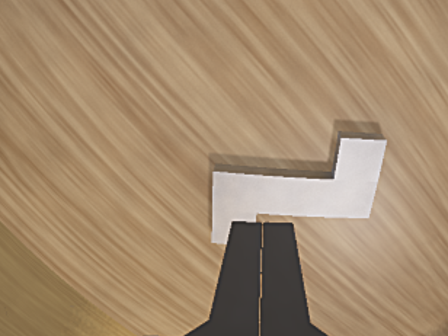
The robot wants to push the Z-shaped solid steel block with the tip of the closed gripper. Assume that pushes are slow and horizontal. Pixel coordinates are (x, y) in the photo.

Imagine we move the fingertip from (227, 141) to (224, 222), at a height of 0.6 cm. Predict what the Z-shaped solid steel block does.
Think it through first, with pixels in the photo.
In the photo, it goes mostly down.
The center of mass is at (294, 192).
The push's line passes left of the center of mass.
Pushing down, left of the center of mass, turns it counterclockwise.
Answer: It slides, and turns counterclockwise by about 40° (seen from above).
